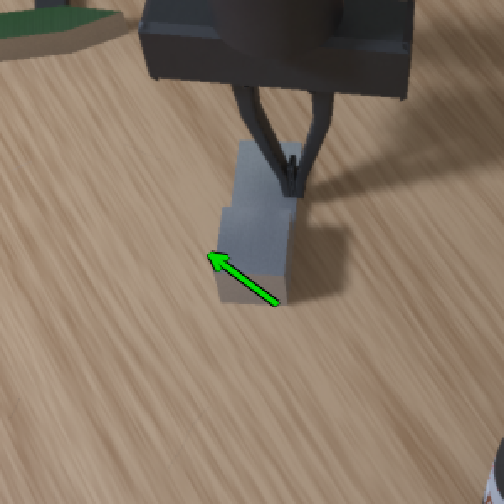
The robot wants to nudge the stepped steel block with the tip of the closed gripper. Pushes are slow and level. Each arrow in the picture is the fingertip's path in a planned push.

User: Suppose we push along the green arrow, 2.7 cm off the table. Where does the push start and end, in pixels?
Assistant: From [275, 303] to [211, 255]

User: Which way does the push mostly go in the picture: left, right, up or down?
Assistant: left

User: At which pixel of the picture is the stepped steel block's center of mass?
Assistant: [258, 236]

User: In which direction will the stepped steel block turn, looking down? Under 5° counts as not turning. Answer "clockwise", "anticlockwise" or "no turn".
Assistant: clockwise
